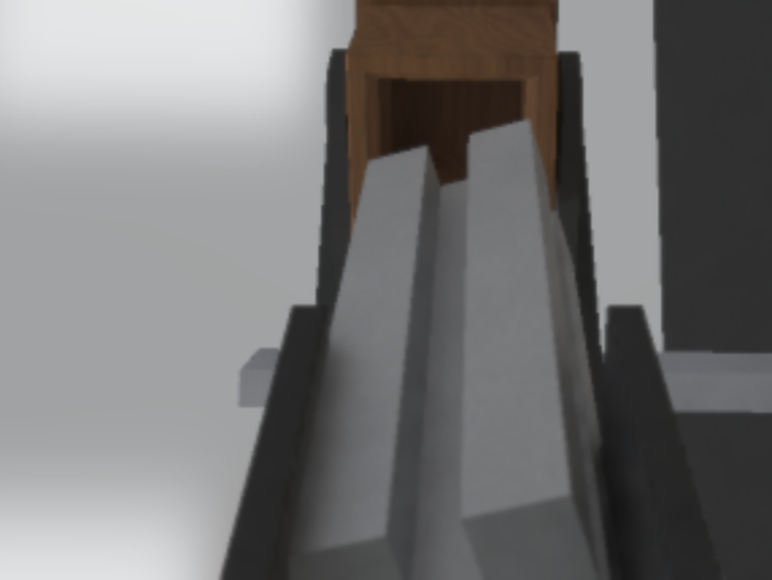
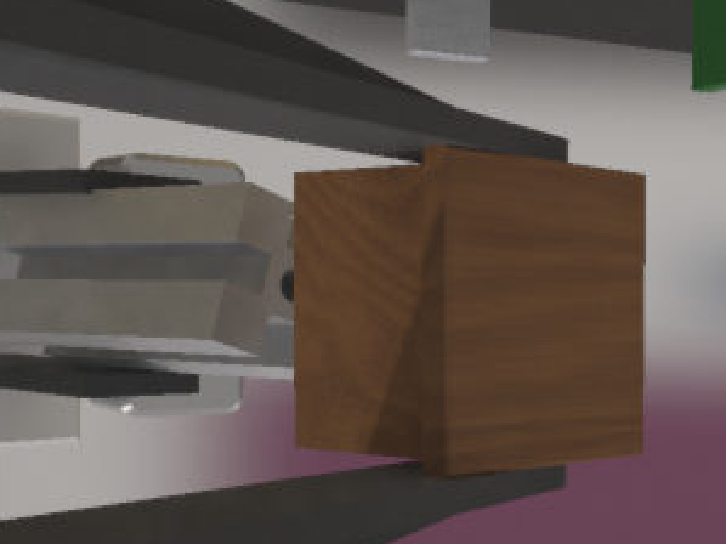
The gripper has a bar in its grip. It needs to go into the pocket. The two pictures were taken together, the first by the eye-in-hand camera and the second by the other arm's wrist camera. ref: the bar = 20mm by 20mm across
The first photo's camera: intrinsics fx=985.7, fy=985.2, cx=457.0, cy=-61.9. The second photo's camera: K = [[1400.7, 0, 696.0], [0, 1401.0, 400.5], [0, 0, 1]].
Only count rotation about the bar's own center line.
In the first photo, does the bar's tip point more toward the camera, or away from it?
Away

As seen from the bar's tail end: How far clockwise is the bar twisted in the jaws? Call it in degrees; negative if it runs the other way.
-17
